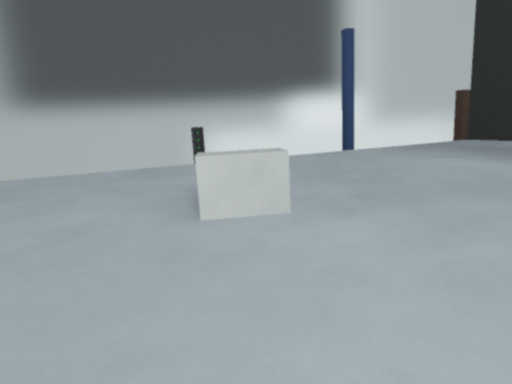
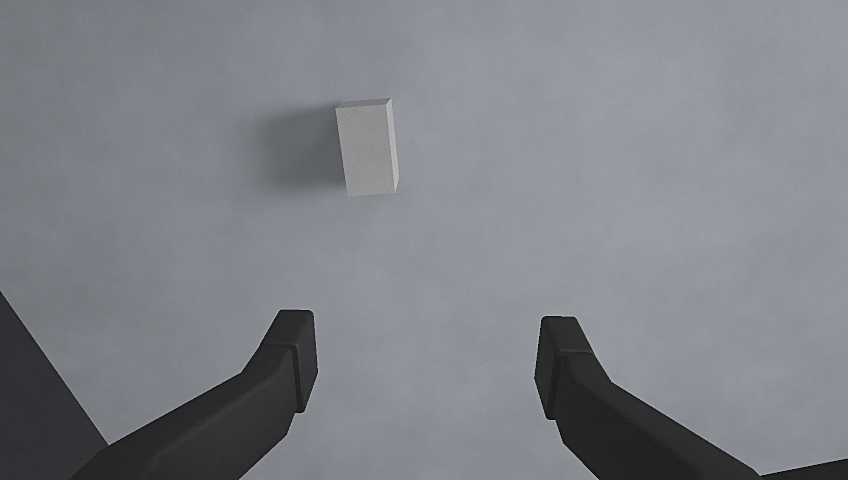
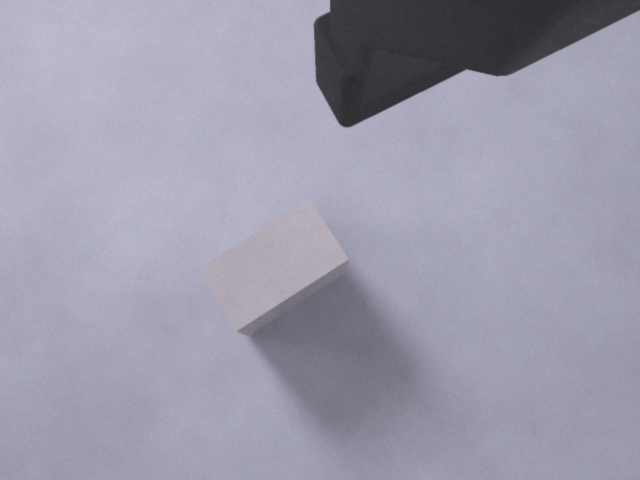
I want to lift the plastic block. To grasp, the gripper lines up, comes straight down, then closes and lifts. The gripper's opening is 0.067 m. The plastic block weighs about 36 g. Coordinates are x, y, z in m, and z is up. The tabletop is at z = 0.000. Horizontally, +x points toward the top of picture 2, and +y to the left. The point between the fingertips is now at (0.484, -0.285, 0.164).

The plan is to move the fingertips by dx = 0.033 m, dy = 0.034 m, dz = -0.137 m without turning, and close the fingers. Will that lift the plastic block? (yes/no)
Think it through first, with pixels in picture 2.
Open fingertips: (304, 145) and (429, 148)
Their height above the table: 0.026 m
Way in: clear.
The fingers overlap it by 0.006 m from their tips.
Width at the pads: 0.027 m
Once gripped, the pads press on it head-on.
Weight: about 36 g
Center of mass: (369, 146), 0.002 m horizontally from the middle of where it's gripped
The pads can hold that.
Answer: yes

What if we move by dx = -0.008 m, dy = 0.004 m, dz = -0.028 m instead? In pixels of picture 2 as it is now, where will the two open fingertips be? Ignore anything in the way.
(325, 317) and (510, 321)

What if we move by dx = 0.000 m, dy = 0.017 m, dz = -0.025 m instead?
(283, 301) and (473, 306)

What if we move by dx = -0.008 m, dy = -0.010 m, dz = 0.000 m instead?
(349, 364) and (567, 370)

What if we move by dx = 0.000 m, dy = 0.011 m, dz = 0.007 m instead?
(273, 357) and (504, 363)
